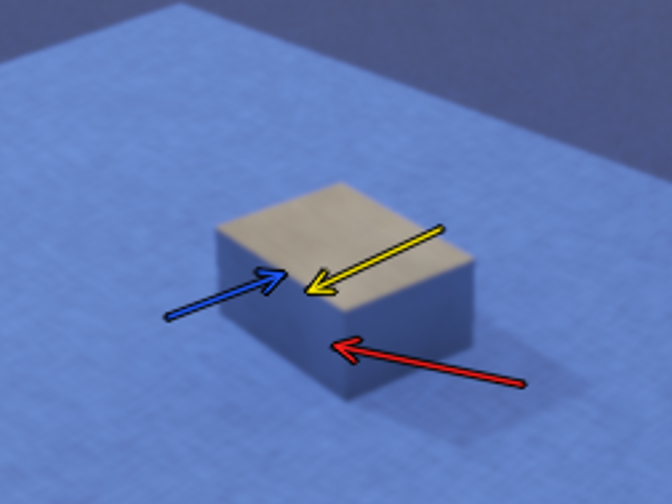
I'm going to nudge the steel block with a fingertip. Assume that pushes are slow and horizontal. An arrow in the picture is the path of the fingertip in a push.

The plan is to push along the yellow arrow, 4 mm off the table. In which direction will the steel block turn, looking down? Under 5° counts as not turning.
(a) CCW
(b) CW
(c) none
a
